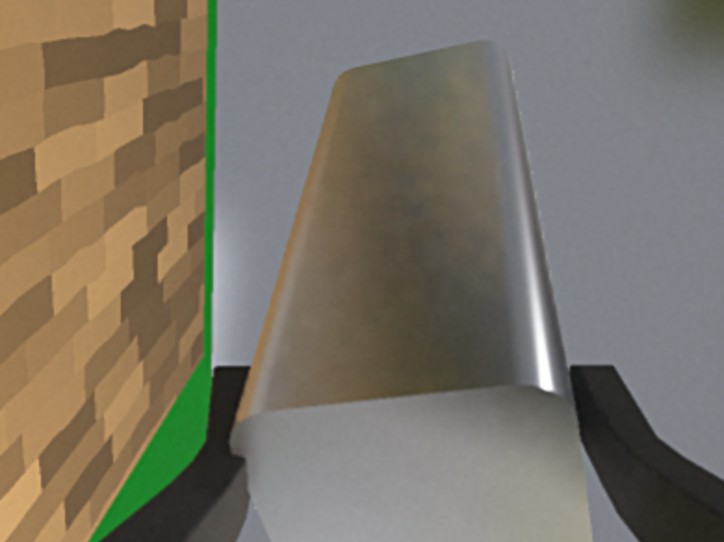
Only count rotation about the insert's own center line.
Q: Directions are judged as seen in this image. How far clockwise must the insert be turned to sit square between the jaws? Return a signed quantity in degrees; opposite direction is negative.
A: 17

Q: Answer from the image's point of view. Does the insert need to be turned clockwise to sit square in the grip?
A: Yes
